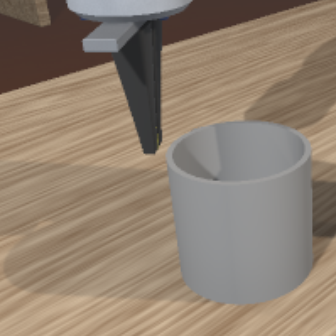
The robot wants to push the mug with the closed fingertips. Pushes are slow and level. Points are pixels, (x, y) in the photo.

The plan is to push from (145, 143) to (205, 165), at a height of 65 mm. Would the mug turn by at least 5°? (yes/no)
yes
